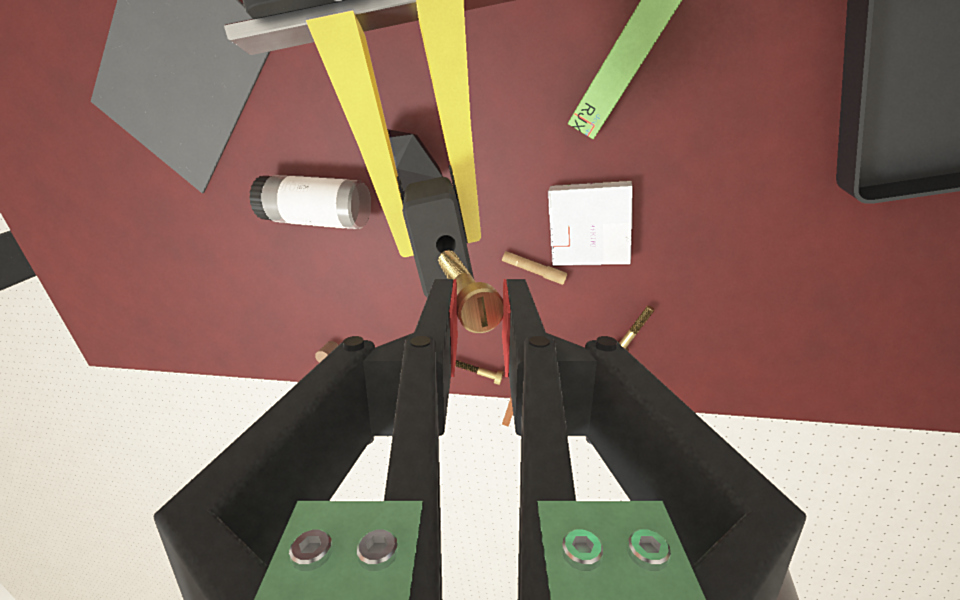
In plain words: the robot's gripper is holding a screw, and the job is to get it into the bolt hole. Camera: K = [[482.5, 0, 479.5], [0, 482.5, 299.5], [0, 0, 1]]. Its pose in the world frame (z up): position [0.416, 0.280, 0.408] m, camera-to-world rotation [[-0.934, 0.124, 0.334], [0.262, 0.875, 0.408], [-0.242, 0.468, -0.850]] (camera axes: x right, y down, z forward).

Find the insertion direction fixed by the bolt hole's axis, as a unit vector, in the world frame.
[0.36, 0.00, -0.93]
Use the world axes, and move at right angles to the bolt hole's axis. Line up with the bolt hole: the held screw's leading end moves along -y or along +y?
-y
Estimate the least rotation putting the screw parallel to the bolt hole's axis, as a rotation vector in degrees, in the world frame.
[2, 8, 1]
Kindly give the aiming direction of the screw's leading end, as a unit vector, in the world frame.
[0.49, -0.03, -0.87]
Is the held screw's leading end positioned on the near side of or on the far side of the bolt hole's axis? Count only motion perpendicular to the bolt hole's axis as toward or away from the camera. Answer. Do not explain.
Far side
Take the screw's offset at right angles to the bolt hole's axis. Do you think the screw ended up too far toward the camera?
No
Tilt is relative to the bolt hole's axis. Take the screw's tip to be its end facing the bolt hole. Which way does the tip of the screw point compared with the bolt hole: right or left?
Left
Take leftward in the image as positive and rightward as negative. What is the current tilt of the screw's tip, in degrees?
8.5°
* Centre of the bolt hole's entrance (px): x=446, y=244
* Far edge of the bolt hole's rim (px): x=447, y=254
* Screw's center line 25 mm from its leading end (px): x=461, y=279
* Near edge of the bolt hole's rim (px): x=444, y=235
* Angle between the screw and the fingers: 14.9°
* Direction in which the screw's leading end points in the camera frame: [-0.26, -0.37, 0.89]
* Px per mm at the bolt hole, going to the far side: 2.3
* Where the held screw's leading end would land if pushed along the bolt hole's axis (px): x=446, y=253
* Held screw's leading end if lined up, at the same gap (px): x=447, y=250
